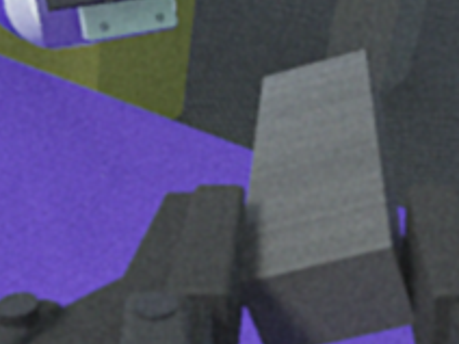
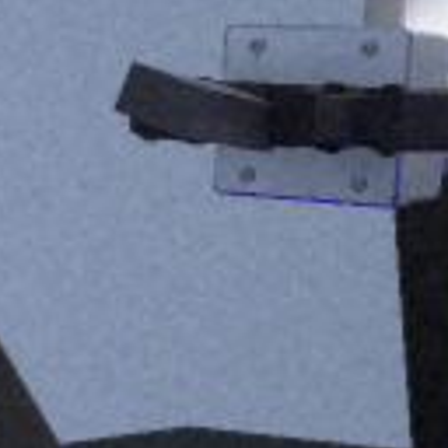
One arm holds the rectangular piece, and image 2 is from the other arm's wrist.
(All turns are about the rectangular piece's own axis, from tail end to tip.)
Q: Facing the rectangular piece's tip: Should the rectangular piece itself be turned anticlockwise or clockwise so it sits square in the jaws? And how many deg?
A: 18 degrees anticlockwise
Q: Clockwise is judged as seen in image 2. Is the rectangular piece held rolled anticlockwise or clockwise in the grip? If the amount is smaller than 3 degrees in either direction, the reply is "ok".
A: Clockwise
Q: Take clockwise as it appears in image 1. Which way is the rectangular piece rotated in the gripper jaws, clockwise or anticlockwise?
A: Anticlockwise
